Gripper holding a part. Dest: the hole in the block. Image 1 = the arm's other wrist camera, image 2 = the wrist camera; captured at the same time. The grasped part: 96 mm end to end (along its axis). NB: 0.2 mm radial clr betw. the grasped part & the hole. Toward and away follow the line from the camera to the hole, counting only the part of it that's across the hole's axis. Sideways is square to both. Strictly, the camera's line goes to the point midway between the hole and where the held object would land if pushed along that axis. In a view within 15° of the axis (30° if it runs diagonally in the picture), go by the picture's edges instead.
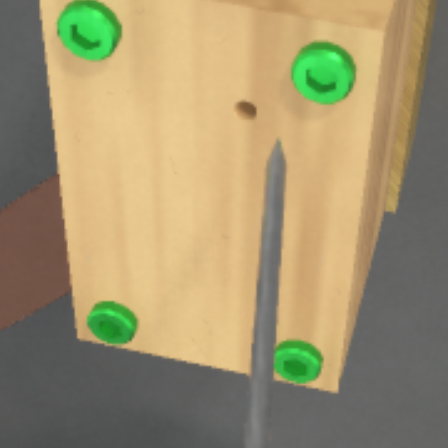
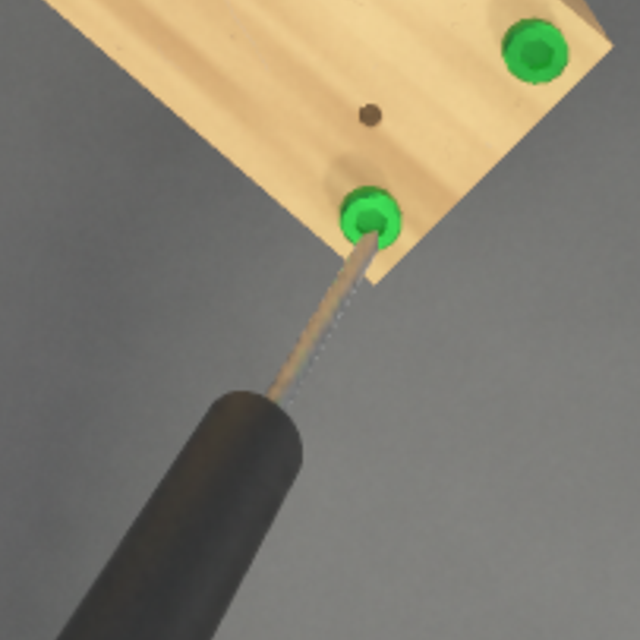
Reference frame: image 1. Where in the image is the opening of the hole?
[245, 111]
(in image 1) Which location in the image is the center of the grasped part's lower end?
[278, 139]
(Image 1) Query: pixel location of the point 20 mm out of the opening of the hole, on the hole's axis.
[192, 233]
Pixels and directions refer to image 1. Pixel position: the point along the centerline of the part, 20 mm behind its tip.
[265, 318]
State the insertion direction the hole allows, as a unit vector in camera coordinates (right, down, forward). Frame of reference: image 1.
[0.20, -0.68, 0.70]
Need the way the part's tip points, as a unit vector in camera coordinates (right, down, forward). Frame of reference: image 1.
[0.03, -0.85, 0.53]
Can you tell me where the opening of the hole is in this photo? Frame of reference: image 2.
[369, 115]
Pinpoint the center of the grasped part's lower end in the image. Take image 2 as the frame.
[376, 231]
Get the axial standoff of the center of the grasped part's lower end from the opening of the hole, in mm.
10.2
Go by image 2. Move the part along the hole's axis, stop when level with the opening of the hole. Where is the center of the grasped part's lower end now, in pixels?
[370, 186]
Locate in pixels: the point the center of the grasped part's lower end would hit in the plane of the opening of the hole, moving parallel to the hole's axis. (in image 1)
[301, 81]
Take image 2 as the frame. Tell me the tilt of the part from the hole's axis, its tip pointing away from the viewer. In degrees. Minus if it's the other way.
3
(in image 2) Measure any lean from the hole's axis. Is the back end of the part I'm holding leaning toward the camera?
Yes.
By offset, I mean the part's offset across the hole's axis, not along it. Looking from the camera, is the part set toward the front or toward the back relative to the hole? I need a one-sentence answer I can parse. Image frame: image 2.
It is set toward the back.
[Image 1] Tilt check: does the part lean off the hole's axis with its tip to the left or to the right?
left
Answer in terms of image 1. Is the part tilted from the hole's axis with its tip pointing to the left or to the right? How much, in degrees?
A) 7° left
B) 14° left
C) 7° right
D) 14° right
B
